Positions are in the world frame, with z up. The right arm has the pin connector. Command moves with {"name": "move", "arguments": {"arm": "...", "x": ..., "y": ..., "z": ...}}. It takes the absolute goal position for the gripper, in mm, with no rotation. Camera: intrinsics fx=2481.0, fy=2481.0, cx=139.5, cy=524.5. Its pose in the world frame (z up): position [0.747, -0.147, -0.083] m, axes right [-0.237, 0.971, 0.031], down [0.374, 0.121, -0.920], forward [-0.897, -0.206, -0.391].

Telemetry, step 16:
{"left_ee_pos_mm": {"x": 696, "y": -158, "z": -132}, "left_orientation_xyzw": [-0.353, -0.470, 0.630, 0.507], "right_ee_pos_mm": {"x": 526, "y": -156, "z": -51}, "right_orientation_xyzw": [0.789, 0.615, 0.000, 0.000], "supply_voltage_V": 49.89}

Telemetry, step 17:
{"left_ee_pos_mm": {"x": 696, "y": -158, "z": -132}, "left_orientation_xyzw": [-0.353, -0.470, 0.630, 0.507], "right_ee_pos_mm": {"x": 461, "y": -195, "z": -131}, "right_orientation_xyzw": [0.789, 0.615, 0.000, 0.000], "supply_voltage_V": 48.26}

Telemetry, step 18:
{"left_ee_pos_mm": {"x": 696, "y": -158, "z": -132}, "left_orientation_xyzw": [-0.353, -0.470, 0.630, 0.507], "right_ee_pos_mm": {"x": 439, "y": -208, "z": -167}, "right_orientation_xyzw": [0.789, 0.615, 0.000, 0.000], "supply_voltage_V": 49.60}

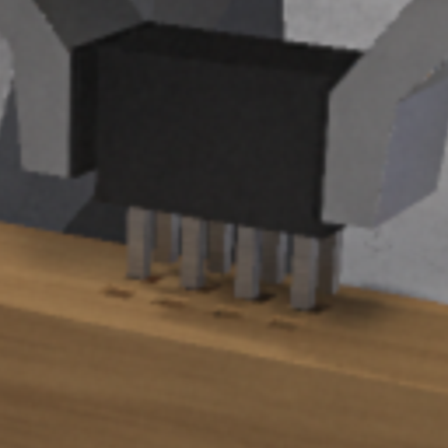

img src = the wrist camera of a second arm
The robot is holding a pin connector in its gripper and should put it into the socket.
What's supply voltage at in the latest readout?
49.60 V

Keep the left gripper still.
{"name": "move", "arguments": {"arm": "left", "x": 696, "y": -158, "z": -132}}
